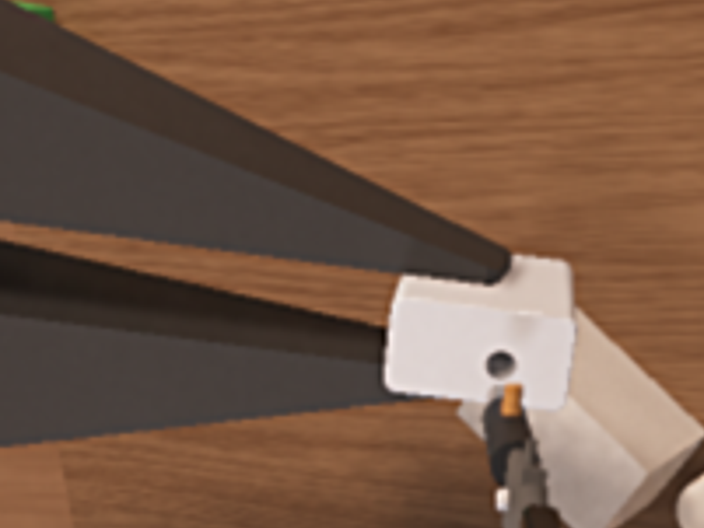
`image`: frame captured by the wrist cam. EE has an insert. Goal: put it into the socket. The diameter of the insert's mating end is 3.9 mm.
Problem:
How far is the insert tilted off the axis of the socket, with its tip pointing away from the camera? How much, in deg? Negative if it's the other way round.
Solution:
+6

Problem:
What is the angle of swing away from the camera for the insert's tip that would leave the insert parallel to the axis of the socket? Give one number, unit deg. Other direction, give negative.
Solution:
-6

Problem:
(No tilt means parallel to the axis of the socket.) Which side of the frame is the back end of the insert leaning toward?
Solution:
Right

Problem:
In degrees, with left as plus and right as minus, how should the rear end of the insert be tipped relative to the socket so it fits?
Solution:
+4°

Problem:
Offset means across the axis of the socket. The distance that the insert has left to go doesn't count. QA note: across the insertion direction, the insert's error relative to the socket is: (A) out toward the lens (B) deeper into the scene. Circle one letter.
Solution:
B

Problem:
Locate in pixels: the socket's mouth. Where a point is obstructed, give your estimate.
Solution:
(500,365)

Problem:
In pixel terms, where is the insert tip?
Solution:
(499,397)

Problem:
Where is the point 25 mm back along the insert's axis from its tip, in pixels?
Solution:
(510,443)

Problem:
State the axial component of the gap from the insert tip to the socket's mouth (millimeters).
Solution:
3.8

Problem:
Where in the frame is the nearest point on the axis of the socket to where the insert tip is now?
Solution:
(500,373)

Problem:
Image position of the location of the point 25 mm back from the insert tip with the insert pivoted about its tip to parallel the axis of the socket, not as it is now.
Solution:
(495,464)

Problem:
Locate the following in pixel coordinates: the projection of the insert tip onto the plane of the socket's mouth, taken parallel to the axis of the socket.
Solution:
(500,388)
